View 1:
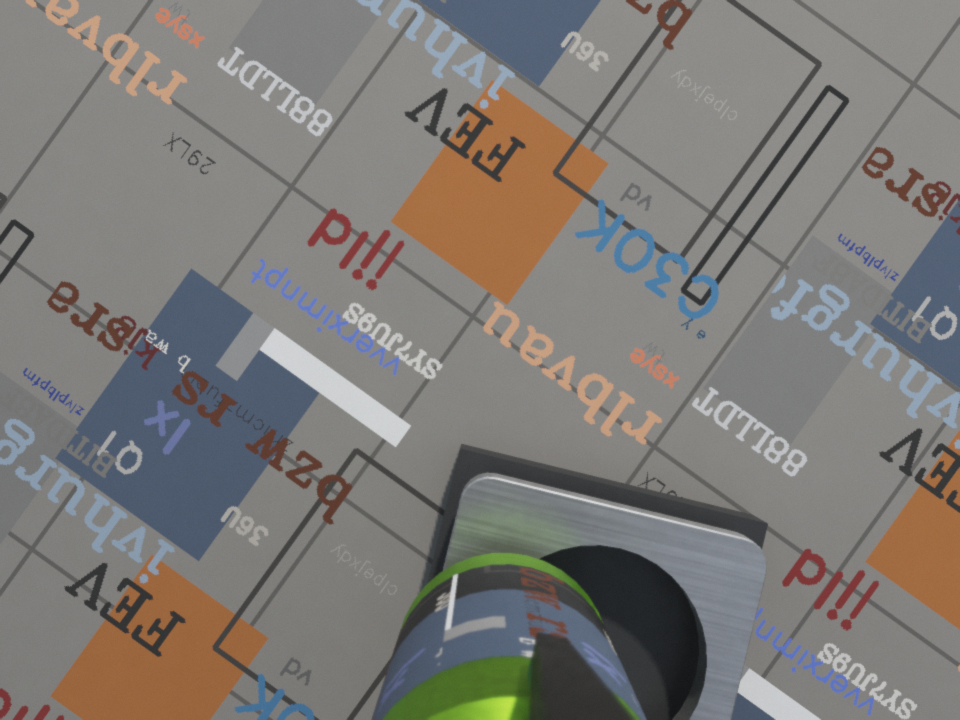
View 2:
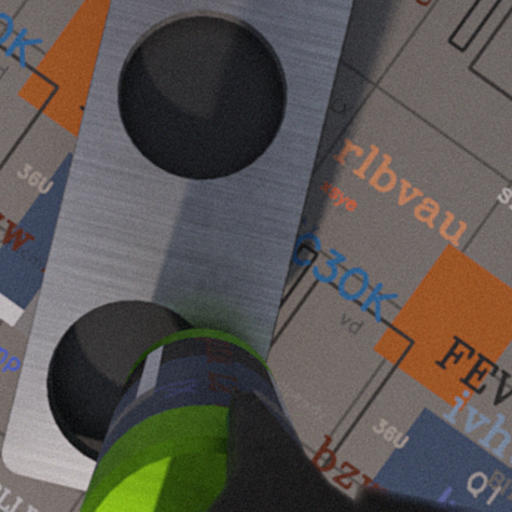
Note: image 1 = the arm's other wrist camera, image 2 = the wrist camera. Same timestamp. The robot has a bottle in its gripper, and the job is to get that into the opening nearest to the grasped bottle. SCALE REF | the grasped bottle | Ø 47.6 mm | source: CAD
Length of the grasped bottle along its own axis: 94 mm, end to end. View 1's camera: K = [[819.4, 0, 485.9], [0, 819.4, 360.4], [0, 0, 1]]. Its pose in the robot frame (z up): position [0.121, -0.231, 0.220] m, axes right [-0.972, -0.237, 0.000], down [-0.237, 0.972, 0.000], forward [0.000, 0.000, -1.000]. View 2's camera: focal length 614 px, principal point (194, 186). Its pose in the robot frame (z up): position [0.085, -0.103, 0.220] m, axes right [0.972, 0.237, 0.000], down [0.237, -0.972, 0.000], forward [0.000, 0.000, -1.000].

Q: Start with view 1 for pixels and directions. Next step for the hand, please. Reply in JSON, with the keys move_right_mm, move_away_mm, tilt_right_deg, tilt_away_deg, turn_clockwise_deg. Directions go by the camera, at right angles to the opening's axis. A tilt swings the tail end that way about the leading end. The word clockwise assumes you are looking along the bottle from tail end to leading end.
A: {"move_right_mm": 20.4, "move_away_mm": 8.0, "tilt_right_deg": 0, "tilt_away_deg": 0, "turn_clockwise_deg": 0}
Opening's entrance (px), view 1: (593, 658)
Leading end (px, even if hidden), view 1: (502, 656)
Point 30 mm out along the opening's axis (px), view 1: (613, 713)
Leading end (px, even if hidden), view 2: (200, 405)
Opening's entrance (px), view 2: (131, 385)
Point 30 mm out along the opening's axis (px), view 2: (119, 421)
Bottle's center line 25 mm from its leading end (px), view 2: (201, 440)
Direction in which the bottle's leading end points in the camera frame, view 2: [0.00, 0.00, 1.00]
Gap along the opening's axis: 8.2 mm
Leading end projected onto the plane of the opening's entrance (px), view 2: (200, 396)
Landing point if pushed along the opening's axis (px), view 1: (501, 643)
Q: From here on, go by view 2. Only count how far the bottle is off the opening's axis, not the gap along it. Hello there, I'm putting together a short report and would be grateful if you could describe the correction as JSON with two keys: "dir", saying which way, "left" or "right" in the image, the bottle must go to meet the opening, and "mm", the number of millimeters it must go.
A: {"dir": "left", "mm": 21.9}
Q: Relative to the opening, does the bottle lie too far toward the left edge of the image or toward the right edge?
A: It lies too far toward the right edge.
